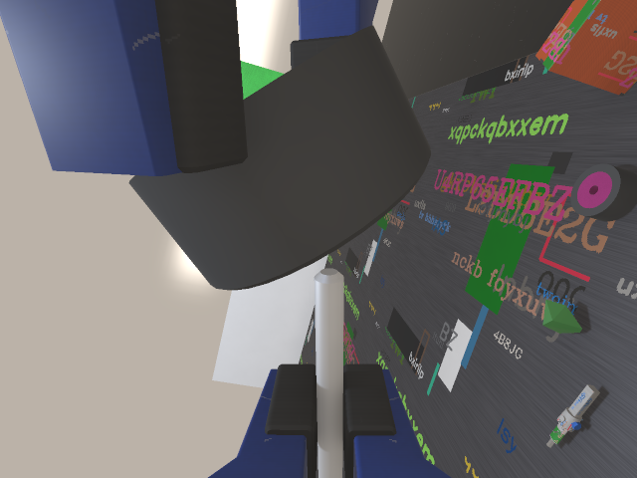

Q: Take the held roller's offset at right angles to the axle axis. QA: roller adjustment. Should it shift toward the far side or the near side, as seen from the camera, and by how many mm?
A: Far side, 2.0 mm

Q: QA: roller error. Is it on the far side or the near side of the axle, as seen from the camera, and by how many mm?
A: Near side, 2.0 mm

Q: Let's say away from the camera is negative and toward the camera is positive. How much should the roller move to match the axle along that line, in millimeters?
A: -2.0 mm

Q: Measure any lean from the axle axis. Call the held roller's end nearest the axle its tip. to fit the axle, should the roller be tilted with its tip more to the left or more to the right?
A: left

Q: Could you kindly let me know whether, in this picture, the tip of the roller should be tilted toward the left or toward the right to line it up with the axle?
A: The tip should be tilted toward the left.

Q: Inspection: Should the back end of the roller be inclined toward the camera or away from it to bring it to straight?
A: The back end should be inclined 4° away from the camera.

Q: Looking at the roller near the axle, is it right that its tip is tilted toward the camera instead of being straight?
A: No

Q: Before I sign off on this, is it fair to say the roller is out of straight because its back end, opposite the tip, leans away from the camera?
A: No

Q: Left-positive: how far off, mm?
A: 2.1 mm
